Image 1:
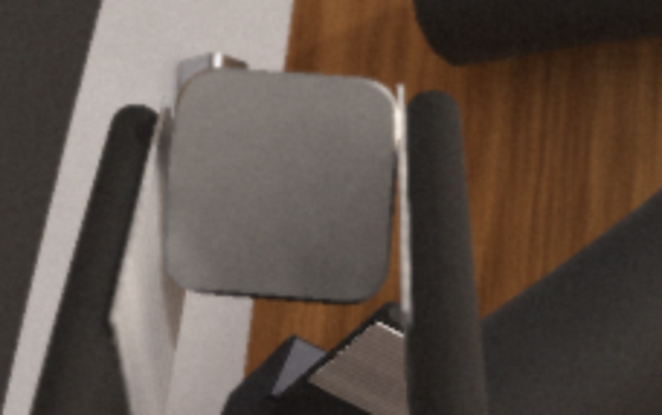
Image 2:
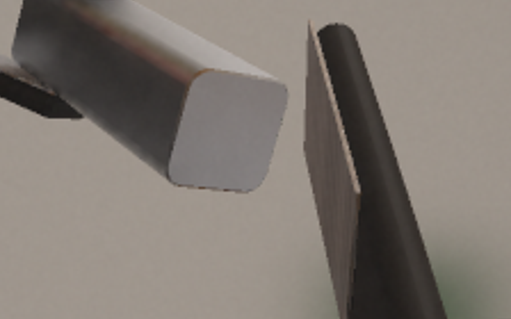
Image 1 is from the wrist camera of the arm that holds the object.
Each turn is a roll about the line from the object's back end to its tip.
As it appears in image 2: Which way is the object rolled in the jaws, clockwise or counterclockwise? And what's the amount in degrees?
6.8° counterclockwise

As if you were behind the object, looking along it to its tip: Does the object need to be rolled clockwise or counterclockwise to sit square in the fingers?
counterclockwise
